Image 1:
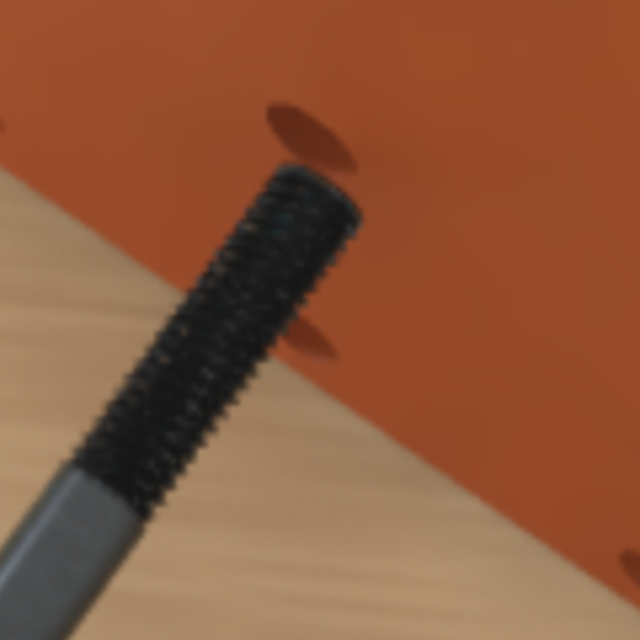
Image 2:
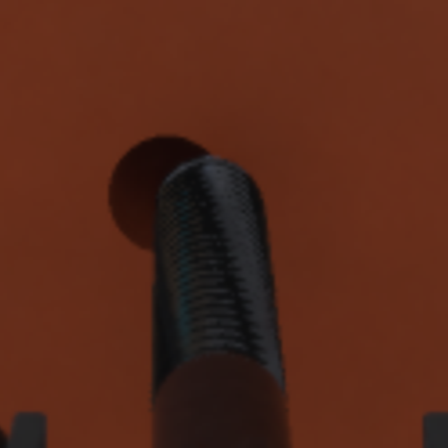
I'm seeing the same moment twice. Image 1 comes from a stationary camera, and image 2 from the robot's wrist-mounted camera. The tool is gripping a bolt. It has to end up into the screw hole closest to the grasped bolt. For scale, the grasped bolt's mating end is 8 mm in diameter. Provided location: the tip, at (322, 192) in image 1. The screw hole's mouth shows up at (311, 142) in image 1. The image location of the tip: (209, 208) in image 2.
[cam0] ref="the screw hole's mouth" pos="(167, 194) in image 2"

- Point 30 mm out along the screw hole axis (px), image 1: (61, 448)
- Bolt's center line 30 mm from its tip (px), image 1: (85, 523)
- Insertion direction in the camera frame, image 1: [0.61, -0.70, 0.38]
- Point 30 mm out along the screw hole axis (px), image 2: (149, 373)
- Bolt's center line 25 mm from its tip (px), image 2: (218, 392)
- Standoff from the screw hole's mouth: 2.9 mm
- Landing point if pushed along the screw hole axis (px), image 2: (209, 195)
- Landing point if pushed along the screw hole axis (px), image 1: (344, 164)
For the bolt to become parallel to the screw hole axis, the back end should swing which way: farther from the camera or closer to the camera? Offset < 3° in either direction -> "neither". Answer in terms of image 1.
Closer
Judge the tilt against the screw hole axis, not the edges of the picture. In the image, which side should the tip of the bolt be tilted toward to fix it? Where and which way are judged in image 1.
Right
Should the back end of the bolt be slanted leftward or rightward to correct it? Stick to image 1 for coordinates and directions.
It should be slanted leftward.
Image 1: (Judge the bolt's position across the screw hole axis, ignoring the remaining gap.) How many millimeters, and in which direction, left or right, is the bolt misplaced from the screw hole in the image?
3.0 mm, right
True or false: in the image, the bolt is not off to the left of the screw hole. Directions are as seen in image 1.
True
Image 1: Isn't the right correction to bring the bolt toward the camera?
No
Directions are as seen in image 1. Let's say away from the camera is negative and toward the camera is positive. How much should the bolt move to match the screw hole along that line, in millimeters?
-0.8 mm
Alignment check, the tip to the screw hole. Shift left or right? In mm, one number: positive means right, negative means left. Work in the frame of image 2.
-3.1
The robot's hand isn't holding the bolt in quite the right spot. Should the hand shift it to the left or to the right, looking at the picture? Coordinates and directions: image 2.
It should shift it to the left.
